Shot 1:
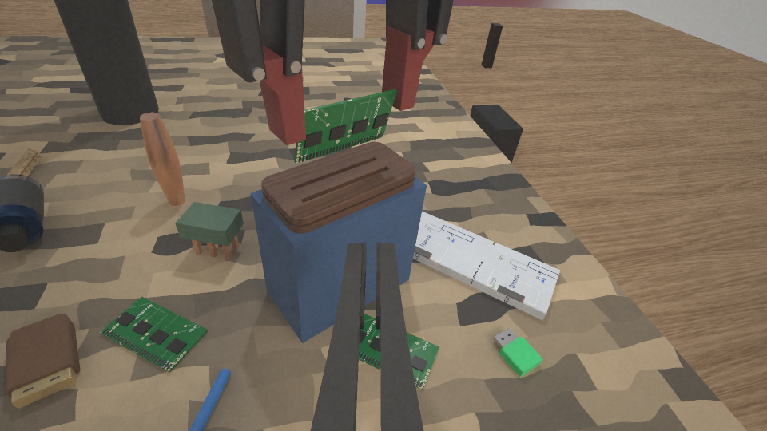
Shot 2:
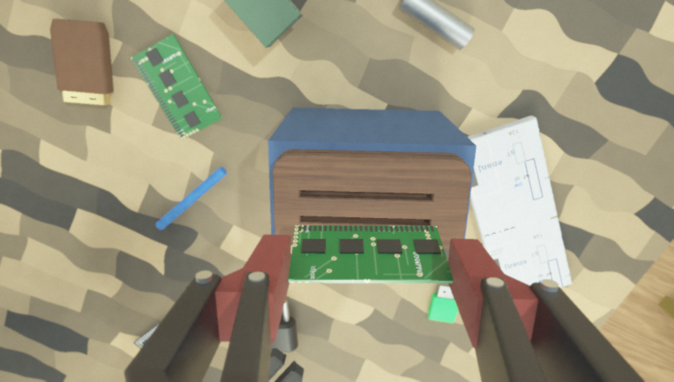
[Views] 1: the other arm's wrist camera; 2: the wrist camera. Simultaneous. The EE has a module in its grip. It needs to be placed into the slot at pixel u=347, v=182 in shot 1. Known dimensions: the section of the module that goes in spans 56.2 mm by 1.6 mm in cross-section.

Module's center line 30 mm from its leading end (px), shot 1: [351, 101]
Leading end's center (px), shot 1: [341, 148]
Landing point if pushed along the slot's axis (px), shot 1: [341, 177]
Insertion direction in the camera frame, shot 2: [0.03, -0.34, 0.94]
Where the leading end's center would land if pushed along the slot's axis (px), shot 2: [364, 209]
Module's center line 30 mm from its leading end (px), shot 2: [370, 279]
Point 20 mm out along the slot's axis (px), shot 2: [366, 241]
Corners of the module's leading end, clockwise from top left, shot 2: [297, 224], [434, 225], [434, 228], [297, 228]

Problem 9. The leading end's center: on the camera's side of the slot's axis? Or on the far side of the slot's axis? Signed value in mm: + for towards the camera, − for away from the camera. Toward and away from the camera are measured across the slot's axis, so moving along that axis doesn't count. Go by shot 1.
-4.5

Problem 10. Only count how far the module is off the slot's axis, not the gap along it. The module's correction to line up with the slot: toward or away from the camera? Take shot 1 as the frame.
Toward
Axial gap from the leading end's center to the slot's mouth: 18.9 mm

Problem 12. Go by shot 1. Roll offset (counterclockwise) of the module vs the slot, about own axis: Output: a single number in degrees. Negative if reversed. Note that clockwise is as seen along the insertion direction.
0

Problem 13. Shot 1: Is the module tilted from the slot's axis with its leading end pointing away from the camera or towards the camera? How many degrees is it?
Away, 9°

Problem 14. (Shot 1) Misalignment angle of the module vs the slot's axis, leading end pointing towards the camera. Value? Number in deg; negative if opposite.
-9
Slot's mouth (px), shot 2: [364, 221]
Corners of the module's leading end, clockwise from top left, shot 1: [295, 161], [380, 136], [381, 137], [297, 163]
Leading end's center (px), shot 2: [365, 226]

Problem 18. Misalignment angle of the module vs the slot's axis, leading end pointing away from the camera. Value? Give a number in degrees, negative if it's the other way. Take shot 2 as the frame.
-12

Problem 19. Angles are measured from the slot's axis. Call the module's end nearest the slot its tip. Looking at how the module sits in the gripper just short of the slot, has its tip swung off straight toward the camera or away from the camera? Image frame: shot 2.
Its tip has swung 12° toward the camera.
